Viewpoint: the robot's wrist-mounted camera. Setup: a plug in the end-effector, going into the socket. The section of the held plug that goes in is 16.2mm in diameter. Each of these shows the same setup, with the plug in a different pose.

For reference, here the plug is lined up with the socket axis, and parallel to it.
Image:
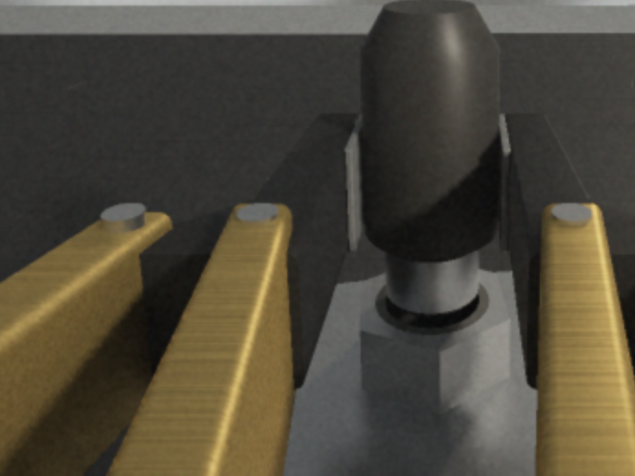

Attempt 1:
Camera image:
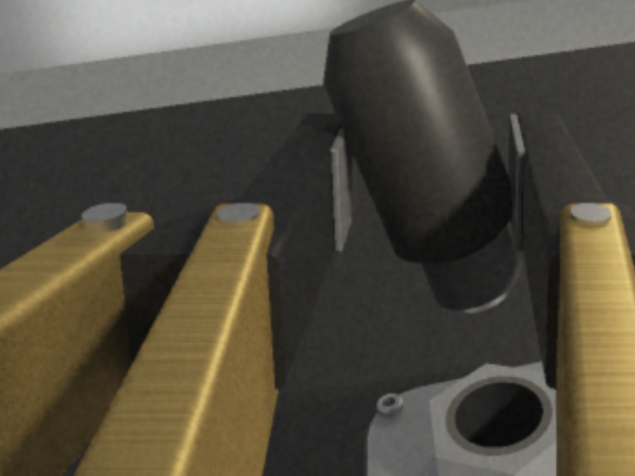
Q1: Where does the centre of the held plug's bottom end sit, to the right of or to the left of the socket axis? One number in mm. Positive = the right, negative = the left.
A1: 0

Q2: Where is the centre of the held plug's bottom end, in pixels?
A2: [482, 291]

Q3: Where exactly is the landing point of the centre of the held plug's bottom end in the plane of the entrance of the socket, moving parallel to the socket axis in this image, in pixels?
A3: [501, 420]

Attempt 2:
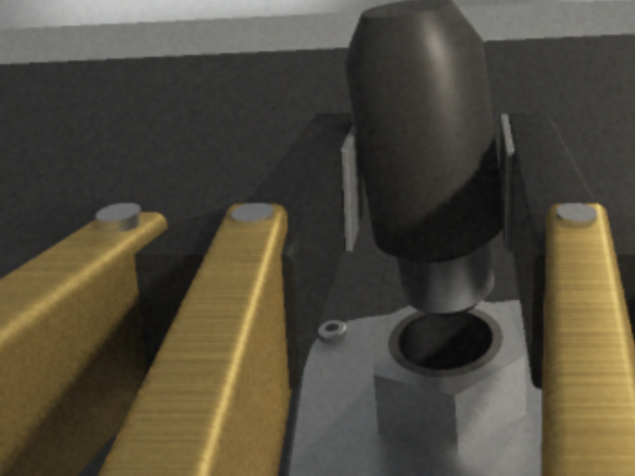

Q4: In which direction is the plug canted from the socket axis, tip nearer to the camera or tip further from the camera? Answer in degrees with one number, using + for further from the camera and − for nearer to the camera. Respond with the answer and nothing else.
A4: 0

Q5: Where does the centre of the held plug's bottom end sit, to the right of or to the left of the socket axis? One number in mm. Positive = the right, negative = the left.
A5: 1

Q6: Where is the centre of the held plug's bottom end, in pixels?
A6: [450, 297]

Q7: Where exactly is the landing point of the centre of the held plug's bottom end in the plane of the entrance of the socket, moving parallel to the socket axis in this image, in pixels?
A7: [452, 329]
